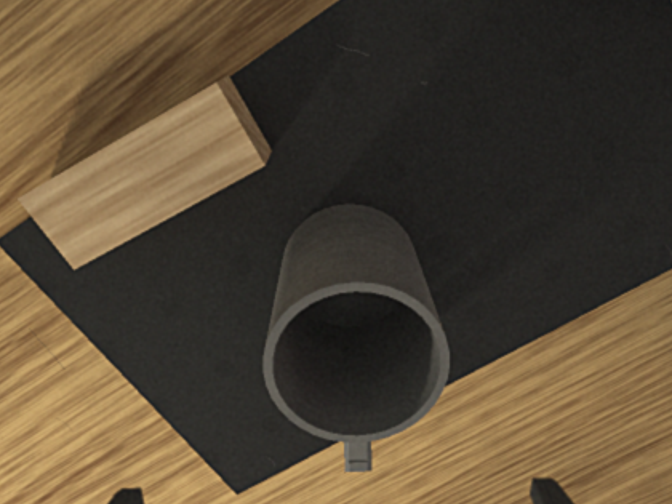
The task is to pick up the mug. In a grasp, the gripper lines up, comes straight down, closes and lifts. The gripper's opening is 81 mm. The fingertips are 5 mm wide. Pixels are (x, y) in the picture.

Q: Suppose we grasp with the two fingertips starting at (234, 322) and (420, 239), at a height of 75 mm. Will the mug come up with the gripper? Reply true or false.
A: false
